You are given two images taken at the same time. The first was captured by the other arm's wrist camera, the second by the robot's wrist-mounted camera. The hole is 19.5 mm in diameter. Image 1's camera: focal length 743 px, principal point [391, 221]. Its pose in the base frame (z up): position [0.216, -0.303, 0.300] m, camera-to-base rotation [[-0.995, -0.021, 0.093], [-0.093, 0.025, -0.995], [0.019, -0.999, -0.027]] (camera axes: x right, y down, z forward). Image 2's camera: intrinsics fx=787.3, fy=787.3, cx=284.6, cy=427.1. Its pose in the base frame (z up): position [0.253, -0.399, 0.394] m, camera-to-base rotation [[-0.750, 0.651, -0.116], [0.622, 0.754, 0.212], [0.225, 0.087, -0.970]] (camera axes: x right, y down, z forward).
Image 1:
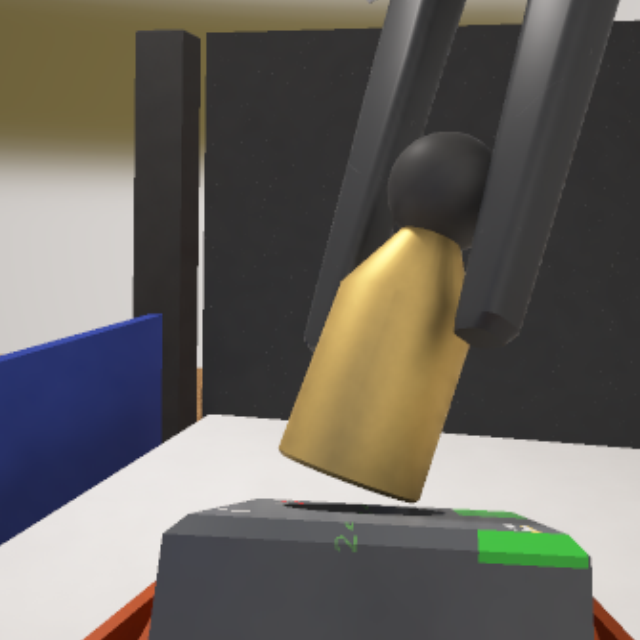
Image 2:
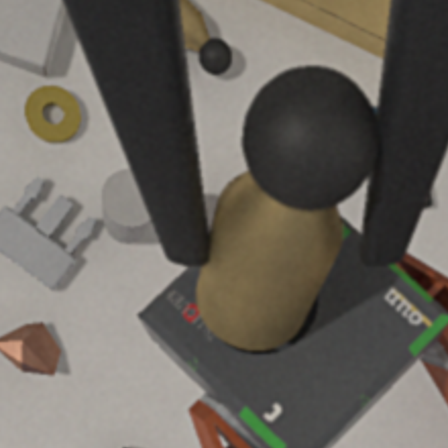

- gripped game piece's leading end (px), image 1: [347, 477]
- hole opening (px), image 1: [364, 508]
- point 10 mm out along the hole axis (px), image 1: [369, 422]
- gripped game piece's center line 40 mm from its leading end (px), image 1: [450, 183]
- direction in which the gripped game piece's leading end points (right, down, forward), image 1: [-0.33, 0.90, -0.27]
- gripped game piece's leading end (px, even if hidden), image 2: [251, 301]
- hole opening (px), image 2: [261, 298]
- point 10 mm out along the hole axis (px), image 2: [259, 277]
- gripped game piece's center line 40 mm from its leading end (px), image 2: [313, 132]
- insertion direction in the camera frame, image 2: [0.00, 0.17, 0.98]
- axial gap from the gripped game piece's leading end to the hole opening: 3.4 mm
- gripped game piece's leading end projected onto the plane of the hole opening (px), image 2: [251, 308]
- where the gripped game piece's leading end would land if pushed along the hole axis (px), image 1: [345, 507]
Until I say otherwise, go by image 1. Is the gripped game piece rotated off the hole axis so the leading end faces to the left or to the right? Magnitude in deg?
left, 17°
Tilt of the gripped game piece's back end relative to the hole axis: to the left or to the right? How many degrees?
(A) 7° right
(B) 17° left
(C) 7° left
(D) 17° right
D
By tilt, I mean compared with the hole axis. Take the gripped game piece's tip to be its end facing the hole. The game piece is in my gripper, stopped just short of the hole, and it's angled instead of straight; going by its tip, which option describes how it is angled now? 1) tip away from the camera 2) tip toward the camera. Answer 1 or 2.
1
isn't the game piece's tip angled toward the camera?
no
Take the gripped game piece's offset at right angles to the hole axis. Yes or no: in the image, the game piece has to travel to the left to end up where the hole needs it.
No
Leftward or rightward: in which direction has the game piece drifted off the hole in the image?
Leftward
